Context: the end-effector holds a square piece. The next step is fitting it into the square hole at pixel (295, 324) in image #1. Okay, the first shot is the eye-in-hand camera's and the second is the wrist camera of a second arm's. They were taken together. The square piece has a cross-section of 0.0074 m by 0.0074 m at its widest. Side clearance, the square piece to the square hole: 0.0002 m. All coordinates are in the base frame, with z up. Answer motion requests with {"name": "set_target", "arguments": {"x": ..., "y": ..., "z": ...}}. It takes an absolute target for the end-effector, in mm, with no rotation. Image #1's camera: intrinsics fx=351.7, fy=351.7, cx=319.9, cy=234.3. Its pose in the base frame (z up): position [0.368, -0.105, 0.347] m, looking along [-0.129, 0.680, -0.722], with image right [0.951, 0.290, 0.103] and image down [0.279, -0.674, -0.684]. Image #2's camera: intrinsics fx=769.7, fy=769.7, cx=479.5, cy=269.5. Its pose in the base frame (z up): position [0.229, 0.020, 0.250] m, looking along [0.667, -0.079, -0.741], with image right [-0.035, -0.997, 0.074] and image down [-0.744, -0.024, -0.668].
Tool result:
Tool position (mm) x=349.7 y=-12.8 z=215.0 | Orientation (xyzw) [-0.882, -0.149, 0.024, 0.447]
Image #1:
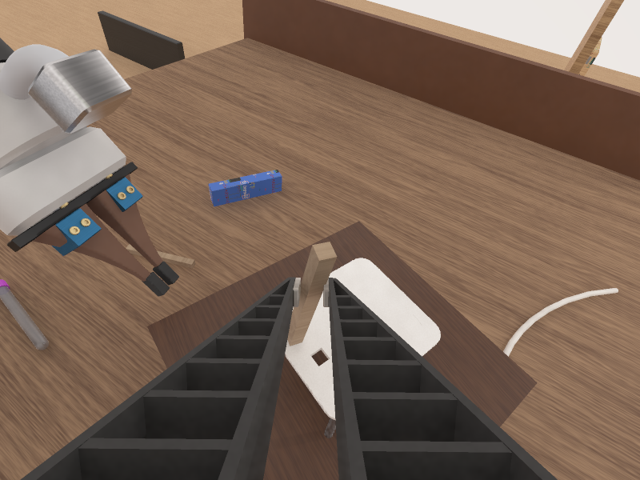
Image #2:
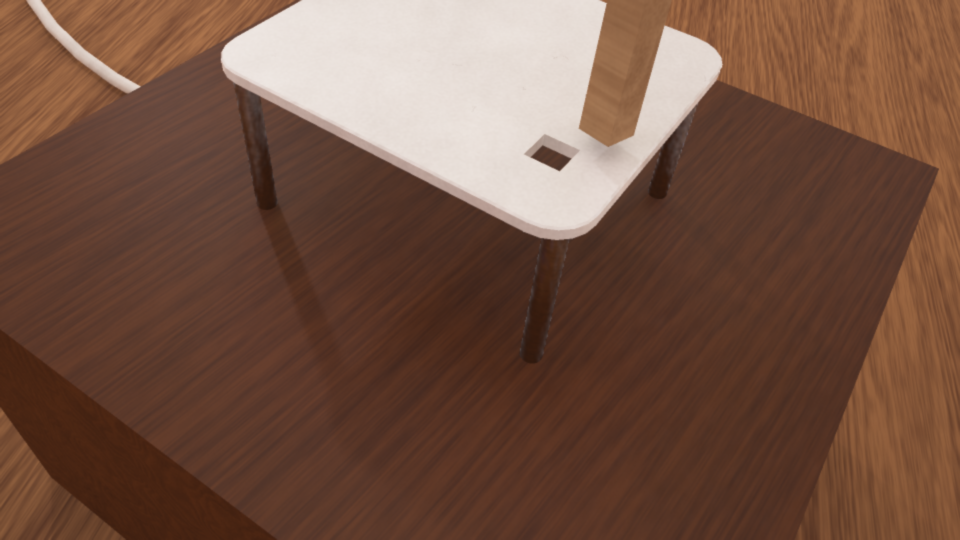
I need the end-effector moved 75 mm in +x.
{"name": "set_target", "arguments": {"x": 424.7, "y": -12.8, "z": 215.0}}

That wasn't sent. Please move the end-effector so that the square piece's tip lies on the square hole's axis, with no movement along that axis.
{"name": "set_target", "arguments": {"x": 347.2, "y": -2.8, "z": 215.0}}

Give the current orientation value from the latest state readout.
[-0.882, -0.149, 0.024, 0.447]
